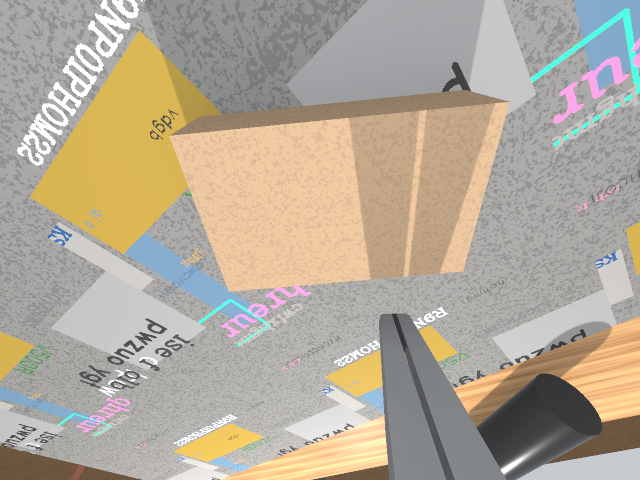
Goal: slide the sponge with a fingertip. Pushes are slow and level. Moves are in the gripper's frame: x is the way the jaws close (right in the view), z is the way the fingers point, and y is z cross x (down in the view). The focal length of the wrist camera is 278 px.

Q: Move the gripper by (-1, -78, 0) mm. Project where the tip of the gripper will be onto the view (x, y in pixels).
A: (423, 171)

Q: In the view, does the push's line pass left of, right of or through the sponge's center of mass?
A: Right of it

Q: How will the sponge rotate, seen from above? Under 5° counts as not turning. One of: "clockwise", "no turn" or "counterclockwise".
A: counterclockwise

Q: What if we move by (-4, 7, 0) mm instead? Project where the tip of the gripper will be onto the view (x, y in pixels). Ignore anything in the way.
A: (383, 325)
